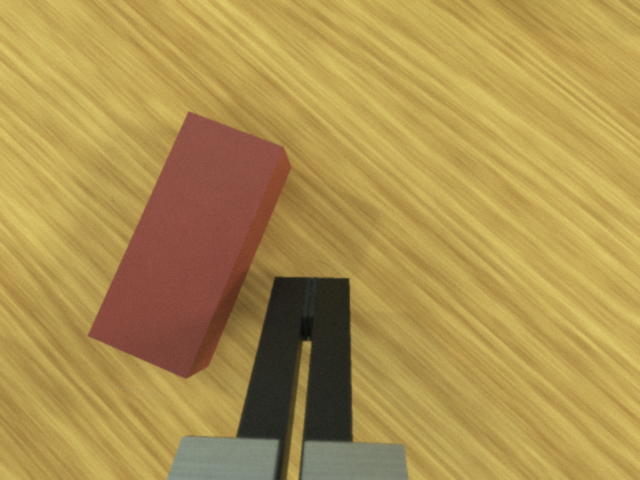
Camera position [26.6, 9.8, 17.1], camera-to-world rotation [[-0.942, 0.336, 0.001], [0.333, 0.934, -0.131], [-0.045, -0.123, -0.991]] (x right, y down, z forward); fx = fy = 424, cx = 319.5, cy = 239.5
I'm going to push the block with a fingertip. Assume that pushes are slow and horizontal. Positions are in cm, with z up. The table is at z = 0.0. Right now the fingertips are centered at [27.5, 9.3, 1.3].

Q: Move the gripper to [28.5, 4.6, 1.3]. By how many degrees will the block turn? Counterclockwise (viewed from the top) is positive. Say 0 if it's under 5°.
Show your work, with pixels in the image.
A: The push goes from [312, 288] to [247, 181].
In the image, it goes mostly up.
The center of mass is at [198, 243].
The push's line passes right of the center of mass.
Pushing up, right of the center of mass, turns it counterclockwise.
Answer: 28
